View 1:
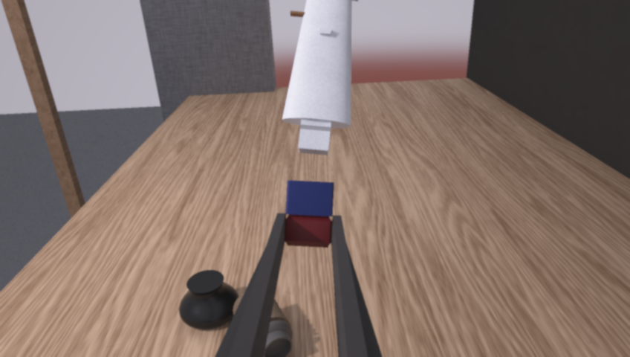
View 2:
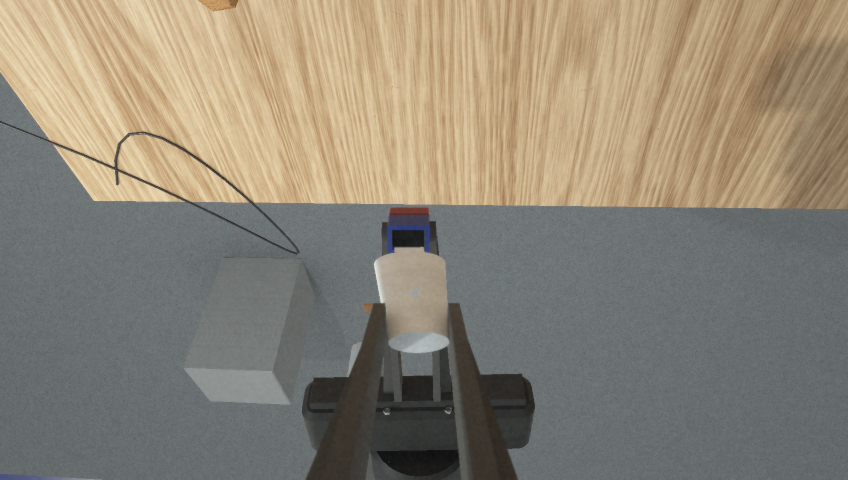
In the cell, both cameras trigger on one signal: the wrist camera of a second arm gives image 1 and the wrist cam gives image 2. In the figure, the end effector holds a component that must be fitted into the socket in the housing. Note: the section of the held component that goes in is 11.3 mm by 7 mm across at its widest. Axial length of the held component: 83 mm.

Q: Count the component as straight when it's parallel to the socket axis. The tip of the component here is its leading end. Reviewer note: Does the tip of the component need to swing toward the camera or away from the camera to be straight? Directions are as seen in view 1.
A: The tip needs to swing 7.8° away from the camera.
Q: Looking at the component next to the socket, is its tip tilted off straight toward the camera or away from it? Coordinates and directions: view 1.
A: Its tip is tilted off toward the camera.
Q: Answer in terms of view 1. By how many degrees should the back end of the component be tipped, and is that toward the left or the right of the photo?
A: 3.1°, toward the left.
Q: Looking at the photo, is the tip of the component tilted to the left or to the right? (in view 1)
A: To the left.
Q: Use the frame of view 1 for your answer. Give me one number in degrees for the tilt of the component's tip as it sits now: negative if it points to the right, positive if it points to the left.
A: +3.1°
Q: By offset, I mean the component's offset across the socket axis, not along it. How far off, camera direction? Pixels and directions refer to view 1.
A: 2 mm too close to the camera.
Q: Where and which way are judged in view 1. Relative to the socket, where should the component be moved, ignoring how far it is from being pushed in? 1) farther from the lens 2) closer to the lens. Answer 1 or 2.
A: 1
